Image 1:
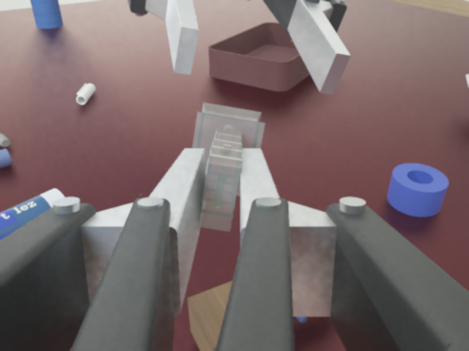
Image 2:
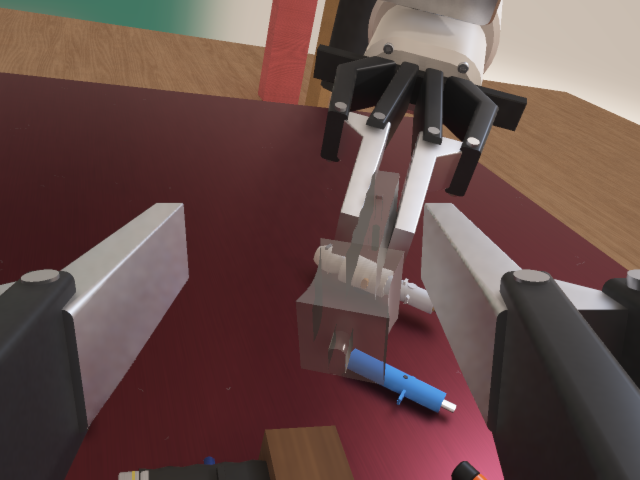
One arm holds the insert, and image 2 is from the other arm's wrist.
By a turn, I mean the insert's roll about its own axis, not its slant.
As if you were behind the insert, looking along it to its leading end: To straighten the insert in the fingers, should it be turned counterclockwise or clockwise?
counterclockwise
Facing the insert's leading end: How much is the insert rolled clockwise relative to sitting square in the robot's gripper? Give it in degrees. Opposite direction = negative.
-10
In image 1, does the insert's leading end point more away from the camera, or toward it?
away
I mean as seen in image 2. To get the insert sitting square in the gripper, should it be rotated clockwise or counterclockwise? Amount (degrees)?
10° clockwise
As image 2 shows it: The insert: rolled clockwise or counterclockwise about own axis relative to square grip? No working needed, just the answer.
counterclockwise
